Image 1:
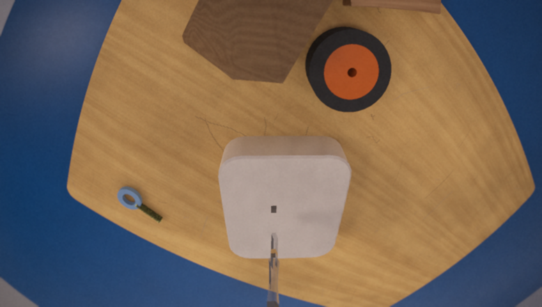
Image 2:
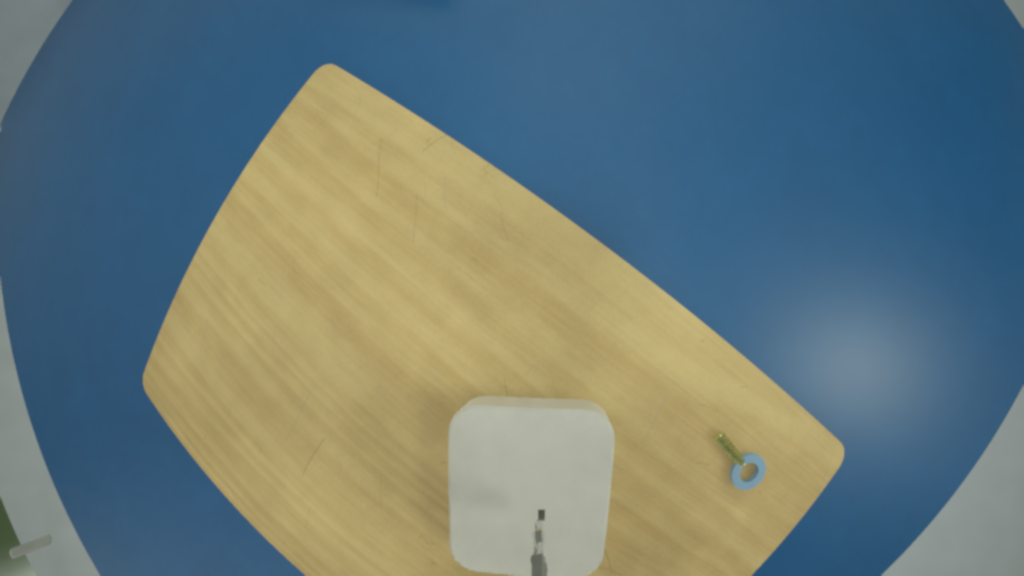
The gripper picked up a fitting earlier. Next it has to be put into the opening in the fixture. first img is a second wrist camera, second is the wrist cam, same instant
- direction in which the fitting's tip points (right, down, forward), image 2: [0.06, 0.20, 0.98]
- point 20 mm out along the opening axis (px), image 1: (274, 240)
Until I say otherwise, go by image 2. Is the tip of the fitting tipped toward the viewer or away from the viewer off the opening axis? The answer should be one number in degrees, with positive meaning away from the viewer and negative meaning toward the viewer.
9
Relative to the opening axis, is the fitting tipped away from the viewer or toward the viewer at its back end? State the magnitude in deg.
9° toward
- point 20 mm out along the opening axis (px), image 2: (538, 541)
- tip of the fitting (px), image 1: (274, 234)
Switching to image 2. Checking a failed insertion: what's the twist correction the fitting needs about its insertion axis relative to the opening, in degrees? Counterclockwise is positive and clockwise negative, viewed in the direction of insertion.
-14°
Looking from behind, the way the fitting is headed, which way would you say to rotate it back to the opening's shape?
Clockwise.
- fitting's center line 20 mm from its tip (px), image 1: (273, 274)
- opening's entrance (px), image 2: (541, 515)
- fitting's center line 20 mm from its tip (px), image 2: (539, 546)
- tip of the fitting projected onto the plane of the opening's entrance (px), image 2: (541, 508)
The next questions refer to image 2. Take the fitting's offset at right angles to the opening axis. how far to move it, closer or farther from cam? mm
farther, 3.1 mm
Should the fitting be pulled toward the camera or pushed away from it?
pushed
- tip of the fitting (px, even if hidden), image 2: (539, 525)
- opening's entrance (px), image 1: (273, 209)
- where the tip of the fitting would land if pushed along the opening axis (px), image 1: (274, 213)
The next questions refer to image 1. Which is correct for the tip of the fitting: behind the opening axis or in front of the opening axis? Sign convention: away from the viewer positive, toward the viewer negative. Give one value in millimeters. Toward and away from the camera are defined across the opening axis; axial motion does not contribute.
3.1
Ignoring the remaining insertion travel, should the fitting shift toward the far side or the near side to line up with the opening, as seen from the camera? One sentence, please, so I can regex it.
It should shift toward the near side.
